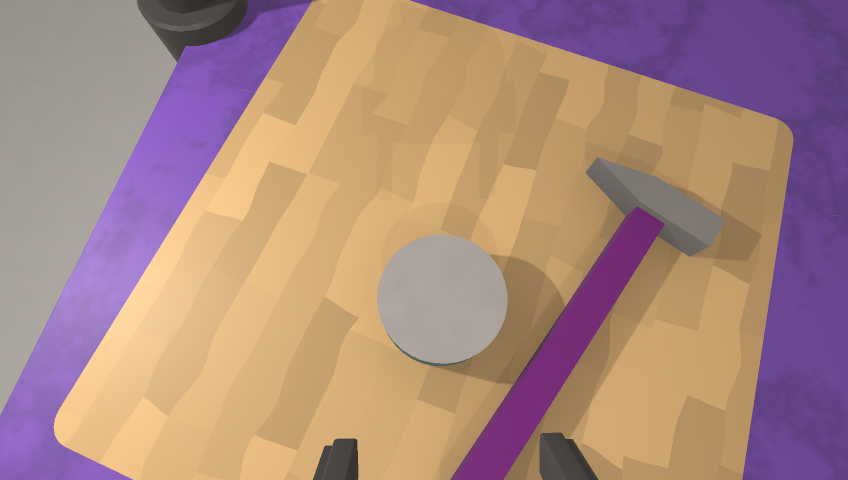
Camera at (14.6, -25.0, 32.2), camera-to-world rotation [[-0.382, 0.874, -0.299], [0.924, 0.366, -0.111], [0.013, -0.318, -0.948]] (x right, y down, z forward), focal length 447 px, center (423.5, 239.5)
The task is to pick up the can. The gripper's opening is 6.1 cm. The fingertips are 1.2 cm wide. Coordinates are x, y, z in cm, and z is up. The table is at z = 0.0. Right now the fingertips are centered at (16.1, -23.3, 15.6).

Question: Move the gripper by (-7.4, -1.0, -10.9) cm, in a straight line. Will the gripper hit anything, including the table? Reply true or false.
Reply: false

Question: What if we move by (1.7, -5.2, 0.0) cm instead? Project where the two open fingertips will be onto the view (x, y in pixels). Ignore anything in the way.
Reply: (194, 445) and (376, 440)

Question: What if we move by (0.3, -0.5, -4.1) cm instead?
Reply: (356, 445) and (500, 441)
